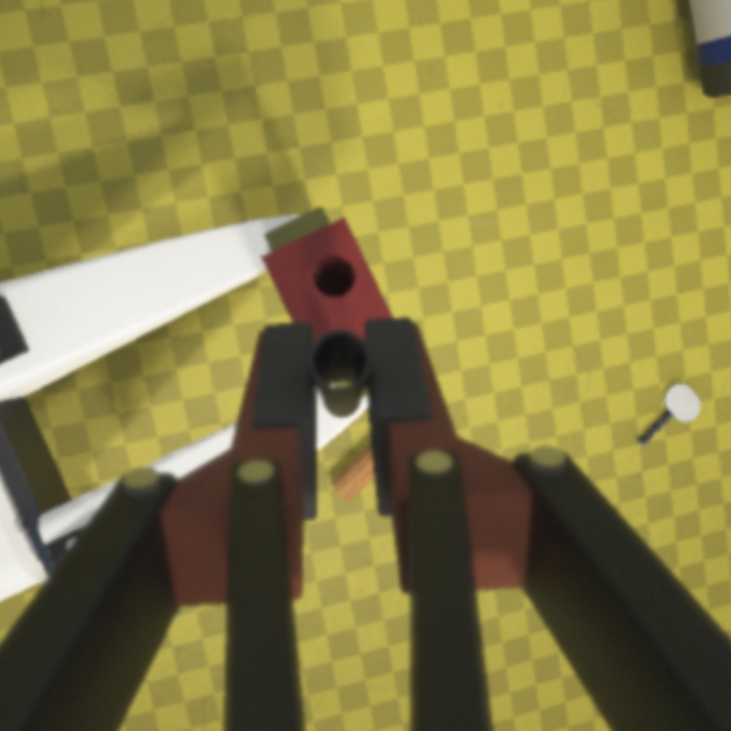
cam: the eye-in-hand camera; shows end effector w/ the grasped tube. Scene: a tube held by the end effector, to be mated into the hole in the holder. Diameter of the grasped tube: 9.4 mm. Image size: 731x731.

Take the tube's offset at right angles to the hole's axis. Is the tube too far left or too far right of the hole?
right
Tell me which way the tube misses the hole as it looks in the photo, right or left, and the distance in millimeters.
Right, 2 millimeters
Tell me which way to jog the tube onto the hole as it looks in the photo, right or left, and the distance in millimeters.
Left, 2 millimeters
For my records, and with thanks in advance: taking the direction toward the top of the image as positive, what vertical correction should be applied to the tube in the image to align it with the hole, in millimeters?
+29 mm
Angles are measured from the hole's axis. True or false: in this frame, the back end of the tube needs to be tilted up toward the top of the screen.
False
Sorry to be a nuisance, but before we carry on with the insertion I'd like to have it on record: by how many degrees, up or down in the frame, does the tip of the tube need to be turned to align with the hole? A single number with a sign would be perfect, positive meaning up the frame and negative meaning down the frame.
+6°
